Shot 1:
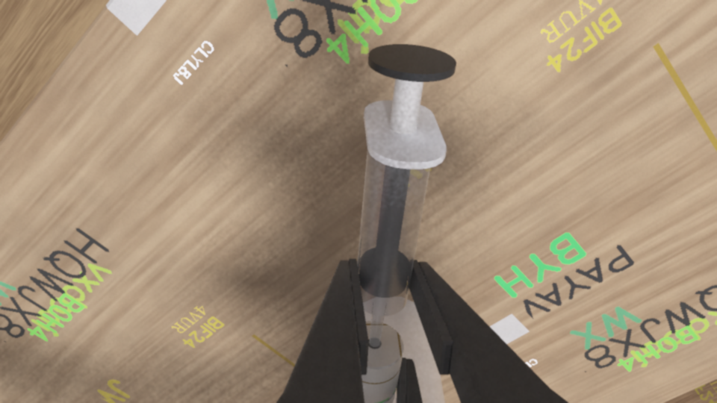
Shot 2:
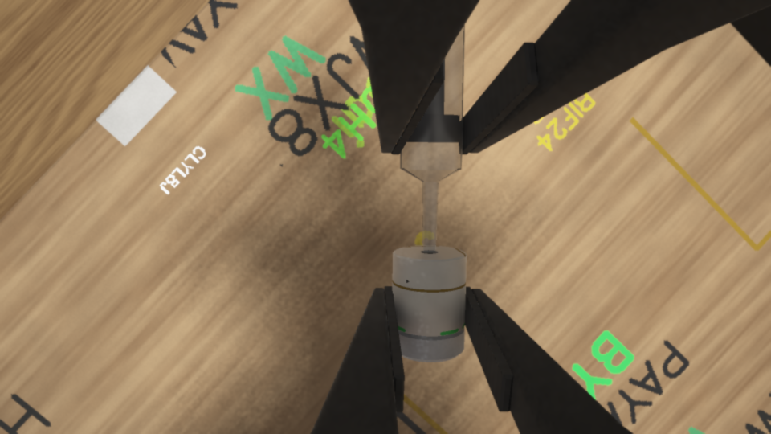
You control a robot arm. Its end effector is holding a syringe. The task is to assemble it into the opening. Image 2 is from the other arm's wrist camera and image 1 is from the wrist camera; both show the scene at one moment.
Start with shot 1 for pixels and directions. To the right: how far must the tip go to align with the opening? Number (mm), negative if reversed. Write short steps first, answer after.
Tip at (374, 342), opening at (374, 343)
Gap along the axis ≈ 0.2 mm
Pushed straight in, it lands at (374, 343)
Its miss has a component of 0.0 px to the right
Scale that way ≈ 3.42 px/mm
Offset = 0.0 / 3.42 = 0.0 mm
Answer: 0.0
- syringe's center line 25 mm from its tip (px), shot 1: (382, 281)
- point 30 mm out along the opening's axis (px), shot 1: (384, 267)
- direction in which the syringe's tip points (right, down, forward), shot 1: [-0.07, 0.82, 0.57]
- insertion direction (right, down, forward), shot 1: [-0.07, 0.82, 0.57]
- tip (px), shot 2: (429, 251)
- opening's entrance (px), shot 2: (429, 252)
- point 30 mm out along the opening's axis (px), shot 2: (431, 122)
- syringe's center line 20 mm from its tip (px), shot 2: (430, 166)
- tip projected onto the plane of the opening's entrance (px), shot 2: (429, 252)
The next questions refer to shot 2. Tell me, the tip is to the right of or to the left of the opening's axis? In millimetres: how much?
0.0 mm
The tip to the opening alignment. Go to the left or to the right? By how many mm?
0.0 mm
